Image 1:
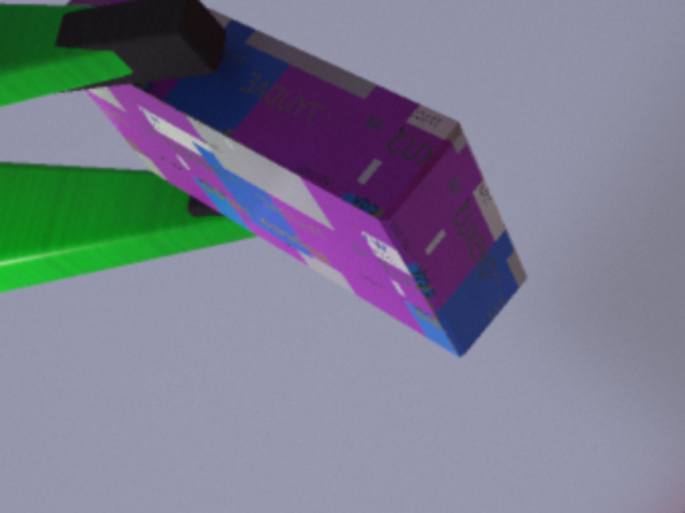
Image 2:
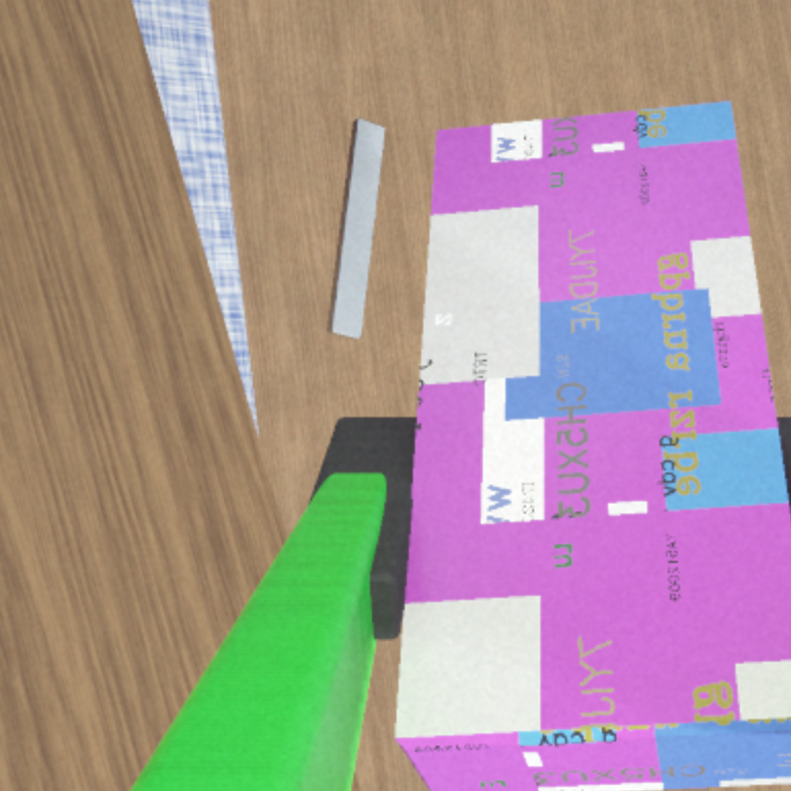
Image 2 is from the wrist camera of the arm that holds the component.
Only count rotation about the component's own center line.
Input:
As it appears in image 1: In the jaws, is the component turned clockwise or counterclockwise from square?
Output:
clockwise
